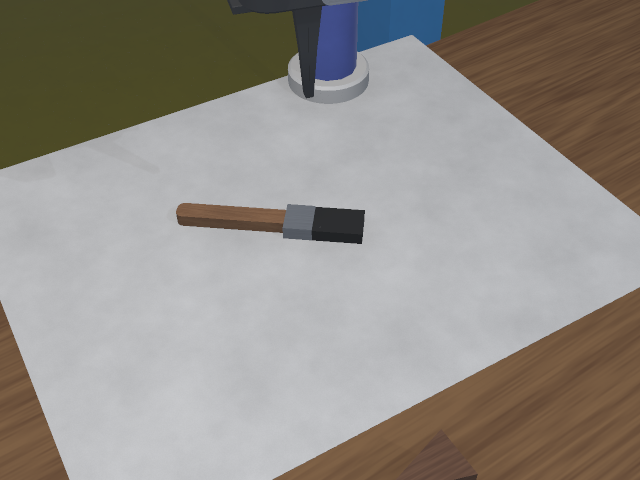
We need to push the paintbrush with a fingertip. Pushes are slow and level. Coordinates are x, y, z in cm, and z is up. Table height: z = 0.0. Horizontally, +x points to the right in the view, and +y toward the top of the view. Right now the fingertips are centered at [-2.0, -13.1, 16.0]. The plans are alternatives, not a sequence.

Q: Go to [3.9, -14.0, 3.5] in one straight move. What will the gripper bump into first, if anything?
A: Nothing

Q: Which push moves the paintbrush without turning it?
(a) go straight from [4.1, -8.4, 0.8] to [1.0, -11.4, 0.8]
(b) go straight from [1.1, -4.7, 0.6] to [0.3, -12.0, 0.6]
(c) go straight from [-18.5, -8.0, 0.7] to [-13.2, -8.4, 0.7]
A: (c)

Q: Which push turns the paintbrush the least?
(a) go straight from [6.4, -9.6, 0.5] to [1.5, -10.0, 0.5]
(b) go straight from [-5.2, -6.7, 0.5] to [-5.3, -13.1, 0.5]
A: (a)

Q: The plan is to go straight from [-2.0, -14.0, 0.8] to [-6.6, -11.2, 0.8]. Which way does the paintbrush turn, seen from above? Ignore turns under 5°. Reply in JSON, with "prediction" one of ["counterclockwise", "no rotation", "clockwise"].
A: {"prediction": "no rotation"}
